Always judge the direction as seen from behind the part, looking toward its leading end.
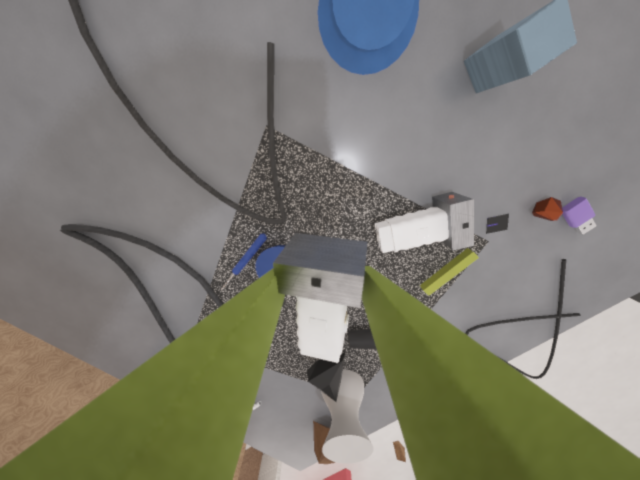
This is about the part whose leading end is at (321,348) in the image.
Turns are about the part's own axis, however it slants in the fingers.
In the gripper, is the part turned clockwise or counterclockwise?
clockwise

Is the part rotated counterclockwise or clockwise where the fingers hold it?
clockwise
